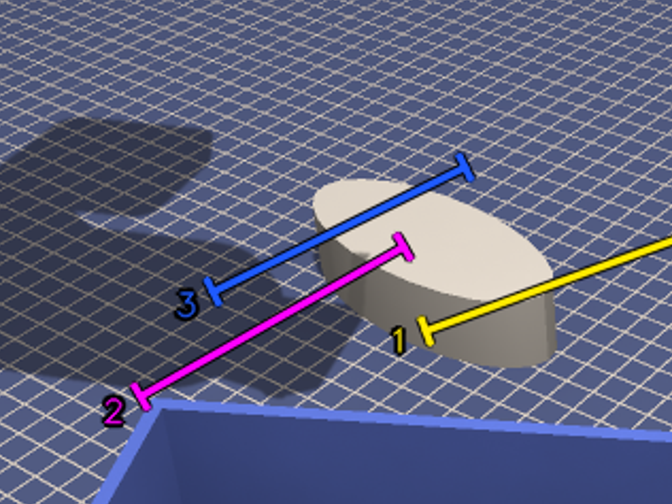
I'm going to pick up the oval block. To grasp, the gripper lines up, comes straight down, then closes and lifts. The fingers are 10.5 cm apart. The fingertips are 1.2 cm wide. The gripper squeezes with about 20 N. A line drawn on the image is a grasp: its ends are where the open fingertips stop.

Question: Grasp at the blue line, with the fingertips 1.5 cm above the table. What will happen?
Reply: It's held firmly, and lifts cleanly.
